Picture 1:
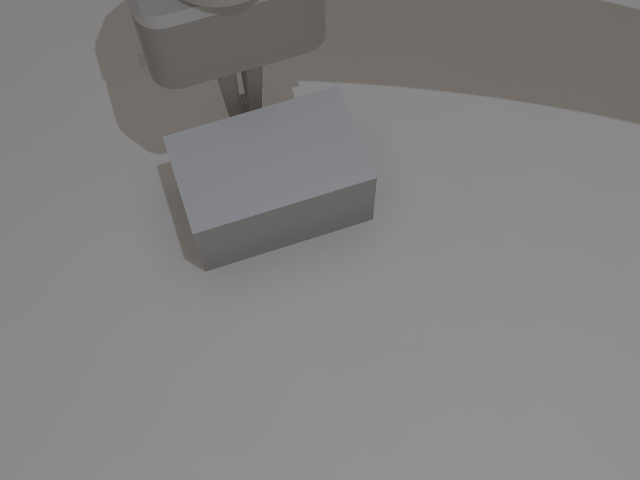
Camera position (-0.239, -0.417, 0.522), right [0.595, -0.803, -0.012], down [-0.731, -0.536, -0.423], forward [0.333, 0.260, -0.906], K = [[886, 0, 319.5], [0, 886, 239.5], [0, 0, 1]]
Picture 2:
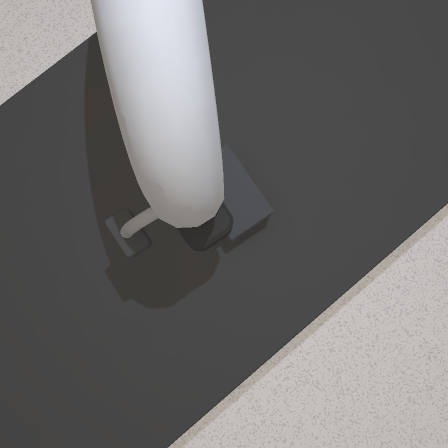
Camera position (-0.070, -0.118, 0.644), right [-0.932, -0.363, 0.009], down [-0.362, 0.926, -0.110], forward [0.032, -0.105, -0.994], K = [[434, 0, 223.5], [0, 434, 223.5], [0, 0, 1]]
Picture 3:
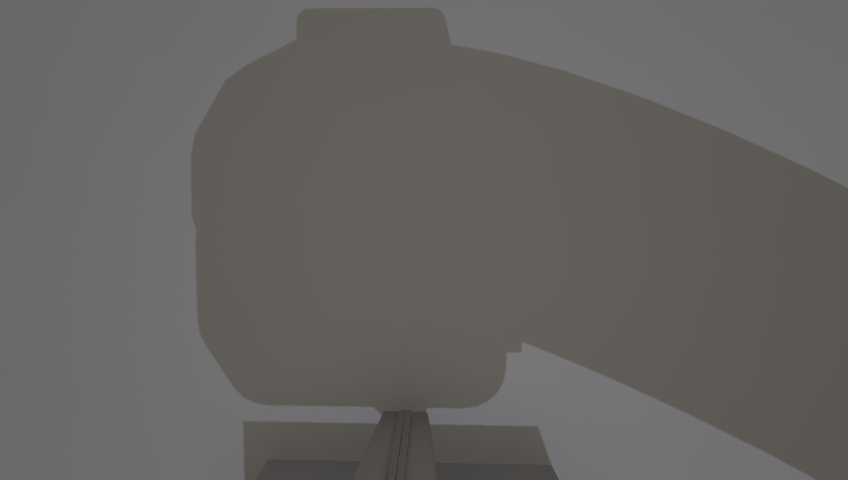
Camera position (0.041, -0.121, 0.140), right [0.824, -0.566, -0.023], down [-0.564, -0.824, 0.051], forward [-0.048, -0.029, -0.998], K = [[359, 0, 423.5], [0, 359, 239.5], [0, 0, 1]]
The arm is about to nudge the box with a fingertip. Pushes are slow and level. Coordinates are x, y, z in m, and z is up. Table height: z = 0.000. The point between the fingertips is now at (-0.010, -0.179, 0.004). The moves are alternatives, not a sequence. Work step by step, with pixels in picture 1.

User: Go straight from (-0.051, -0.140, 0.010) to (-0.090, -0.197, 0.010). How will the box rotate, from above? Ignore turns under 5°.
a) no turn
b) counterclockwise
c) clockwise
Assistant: Center of mass: (271, 179)
Path: (164, 136) to (191, 224)
Looking along the push, its line passes 0.056 m right of the center of mass.
Pushing on the right turns it counterclockwise.
Answer: b

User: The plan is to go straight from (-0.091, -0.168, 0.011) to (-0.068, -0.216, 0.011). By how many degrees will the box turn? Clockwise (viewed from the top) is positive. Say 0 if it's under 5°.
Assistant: Center of mass: (271, 179)
Path: (156, 201) to (236, 214)
Looking along the push, its line passes 0.020 m right of the center of mass.
Pushing on the right turns it counterclockwise.
Answer: -8
